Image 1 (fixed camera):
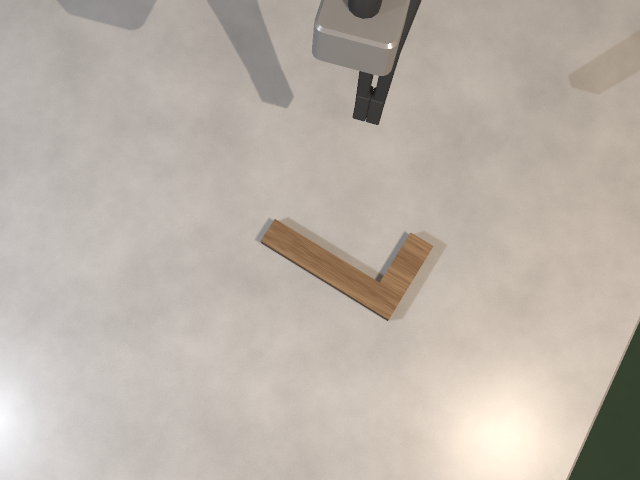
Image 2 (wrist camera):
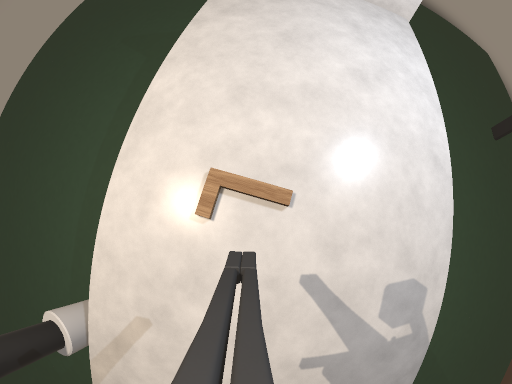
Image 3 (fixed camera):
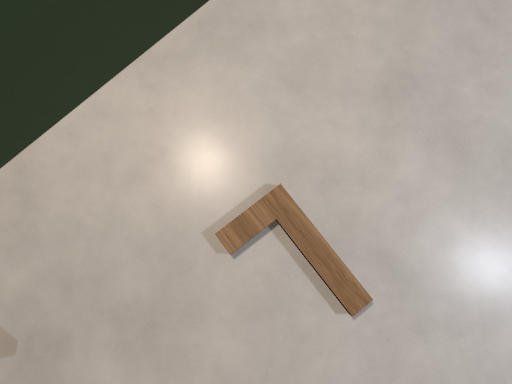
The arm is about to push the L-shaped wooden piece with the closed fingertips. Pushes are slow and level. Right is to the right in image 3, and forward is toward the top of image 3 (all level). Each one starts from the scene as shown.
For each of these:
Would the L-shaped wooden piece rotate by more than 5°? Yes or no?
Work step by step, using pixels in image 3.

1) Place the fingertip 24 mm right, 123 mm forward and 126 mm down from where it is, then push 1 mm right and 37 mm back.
Center of mass: (294, 242)
Path: (285, 167) to (287, 215)
Looking along the push, its line passes 4 mm right of the center of mass.
The fingertip meets that side 54° from head-on, so it slides along it, and the force ends up right of the center of mass.
That turns it counterclockwise.
Answer: Yes

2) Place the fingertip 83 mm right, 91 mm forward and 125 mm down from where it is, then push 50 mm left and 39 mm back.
Center of mass: (294, 242)
Path: (364, 208) to (299, 260)
Looking along the push, its line passes 13 mm left of the center of mass.
Pushing on the left turns it clockwise.
Answer: Yes
